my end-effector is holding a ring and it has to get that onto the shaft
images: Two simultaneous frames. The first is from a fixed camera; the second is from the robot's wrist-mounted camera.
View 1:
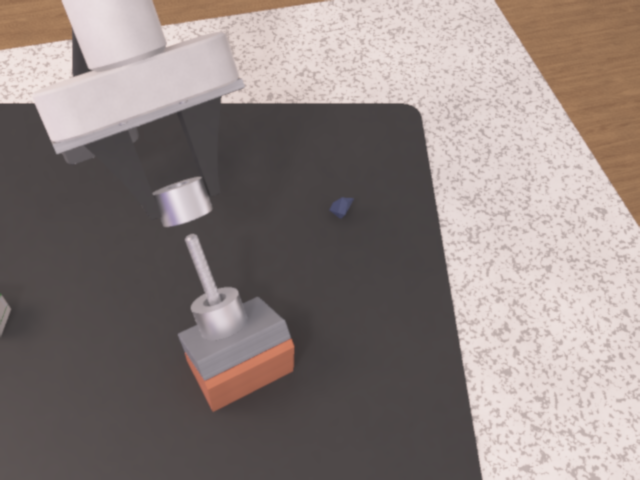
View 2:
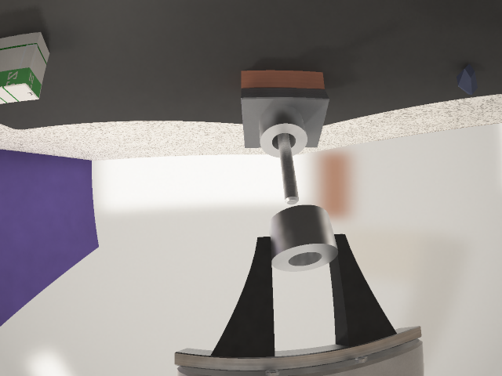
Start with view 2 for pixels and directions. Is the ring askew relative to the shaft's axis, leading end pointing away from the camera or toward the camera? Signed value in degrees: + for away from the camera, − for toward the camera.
8
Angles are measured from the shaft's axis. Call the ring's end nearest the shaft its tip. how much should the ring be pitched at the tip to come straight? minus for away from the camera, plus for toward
+8°
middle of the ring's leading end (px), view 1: (188, 217)
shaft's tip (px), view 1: (190, 236)
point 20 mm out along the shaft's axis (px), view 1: (178, 205)
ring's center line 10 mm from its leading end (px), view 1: (182, 201)
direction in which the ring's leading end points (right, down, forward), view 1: [0.30, 0.92, 0.24]
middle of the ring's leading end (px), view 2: (298, 223)
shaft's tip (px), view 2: (292, 202)
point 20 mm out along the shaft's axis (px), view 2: (295, 238)
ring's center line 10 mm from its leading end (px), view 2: (302, 240)
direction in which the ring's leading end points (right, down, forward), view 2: [-0.03, -0.74, 0.67]
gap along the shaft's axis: 11.5 mm
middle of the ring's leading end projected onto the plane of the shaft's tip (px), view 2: (296, 203)
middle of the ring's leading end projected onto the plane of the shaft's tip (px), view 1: (194, 234)
